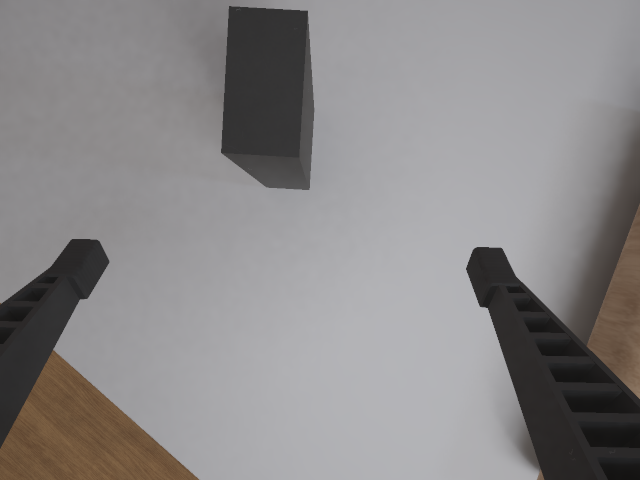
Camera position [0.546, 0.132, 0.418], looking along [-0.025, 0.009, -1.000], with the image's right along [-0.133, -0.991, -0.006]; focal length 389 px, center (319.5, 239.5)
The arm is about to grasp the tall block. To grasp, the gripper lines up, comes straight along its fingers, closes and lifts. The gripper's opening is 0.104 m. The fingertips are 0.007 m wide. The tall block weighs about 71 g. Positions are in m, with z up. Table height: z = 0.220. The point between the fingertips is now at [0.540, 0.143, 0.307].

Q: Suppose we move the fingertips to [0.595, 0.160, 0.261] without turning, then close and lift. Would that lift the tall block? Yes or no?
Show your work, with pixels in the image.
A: Open fingertips: [106, 114] and [365, 119]
Their height above the table: 0.041 m
Way in: clear.
The fingers overlap it by 0.042 m from their tips.
Width at the pads: 0.030 m
Once gripped, the pads press on it head-on.
Weight: about 71 g
Center of mass: [281, 125]
The pads can hold that.
Answer: Yes

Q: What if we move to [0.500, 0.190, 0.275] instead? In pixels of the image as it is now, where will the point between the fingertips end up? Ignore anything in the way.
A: [185, 372]

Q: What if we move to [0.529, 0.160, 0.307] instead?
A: [233, 300]

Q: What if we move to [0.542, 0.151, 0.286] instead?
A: [267, 247]

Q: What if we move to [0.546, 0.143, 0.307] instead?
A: [284, 235]

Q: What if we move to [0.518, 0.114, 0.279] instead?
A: [381, 299]

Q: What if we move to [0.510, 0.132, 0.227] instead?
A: [331, 302]

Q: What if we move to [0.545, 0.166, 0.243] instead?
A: [247, 242]
